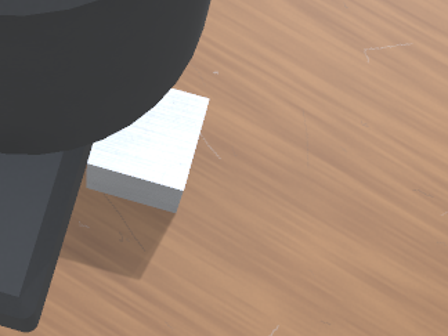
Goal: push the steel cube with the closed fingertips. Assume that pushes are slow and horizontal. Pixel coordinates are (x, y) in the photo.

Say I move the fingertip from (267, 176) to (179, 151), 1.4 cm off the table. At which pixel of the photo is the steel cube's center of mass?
(146, 144)

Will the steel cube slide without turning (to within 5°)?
Yes
